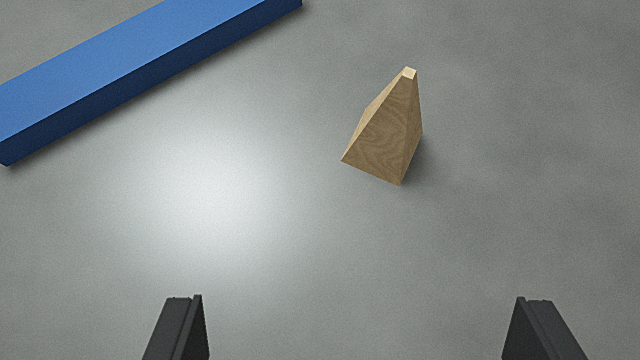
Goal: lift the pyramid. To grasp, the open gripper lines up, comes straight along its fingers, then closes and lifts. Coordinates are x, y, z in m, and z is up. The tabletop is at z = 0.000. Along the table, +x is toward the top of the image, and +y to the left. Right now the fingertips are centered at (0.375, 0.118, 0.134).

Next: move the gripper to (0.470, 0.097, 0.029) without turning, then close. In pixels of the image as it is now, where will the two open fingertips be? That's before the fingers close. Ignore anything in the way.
(306, 130) and (447, 132)

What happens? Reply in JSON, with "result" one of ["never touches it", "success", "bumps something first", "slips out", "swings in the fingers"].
{"result": "success"}

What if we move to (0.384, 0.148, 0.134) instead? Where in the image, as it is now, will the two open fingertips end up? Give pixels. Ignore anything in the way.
(88, 284) and (384, 286)

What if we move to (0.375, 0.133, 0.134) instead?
(142, 325) and (444, 327)
